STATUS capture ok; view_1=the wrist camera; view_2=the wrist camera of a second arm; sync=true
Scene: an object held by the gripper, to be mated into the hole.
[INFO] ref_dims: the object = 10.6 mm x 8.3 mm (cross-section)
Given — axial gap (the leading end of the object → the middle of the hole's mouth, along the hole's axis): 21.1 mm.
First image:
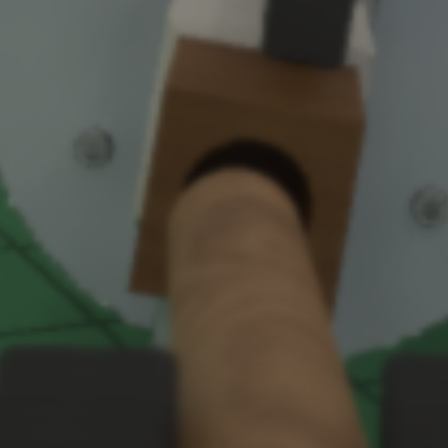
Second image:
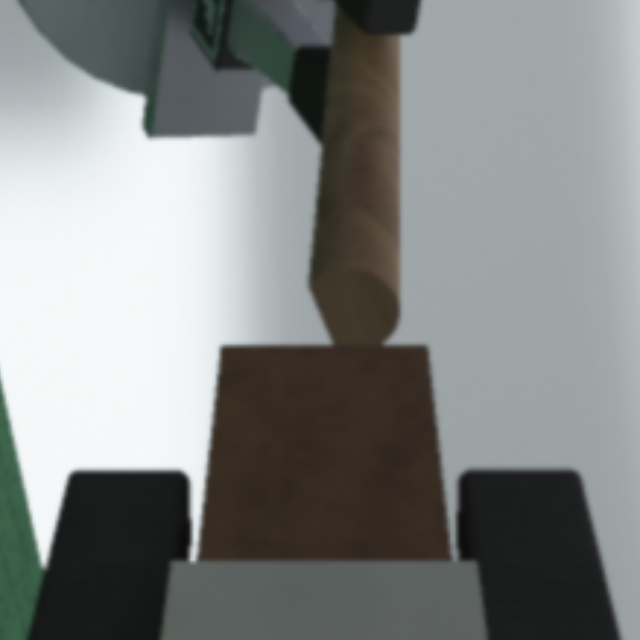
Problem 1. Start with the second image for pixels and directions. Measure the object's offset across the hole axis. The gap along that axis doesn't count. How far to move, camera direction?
1.1 mm toward the camera.
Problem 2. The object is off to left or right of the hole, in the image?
Right
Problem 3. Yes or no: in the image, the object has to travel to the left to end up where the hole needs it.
Yes
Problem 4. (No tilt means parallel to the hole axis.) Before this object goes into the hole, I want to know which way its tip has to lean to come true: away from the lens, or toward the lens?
Toward the lens
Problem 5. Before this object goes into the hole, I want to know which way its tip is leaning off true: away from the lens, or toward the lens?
Away from the lens
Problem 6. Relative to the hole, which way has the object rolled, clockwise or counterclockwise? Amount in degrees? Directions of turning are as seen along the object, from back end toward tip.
19.7° clockwise
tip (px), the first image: (234, 238)
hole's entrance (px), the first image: (247, 206)
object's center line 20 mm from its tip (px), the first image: (244, 301)
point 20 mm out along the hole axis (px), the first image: (241, 269)
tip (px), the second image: (349, 311)
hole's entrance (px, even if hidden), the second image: (324, 432)
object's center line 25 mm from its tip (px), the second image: (355, 184)
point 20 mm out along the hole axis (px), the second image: (324, 308)
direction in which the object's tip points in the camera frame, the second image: [-0.05, 0.37, -0.93]
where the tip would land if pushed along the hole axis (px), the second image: (352, 441)
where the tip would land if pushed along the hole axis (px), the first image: (240, 175)
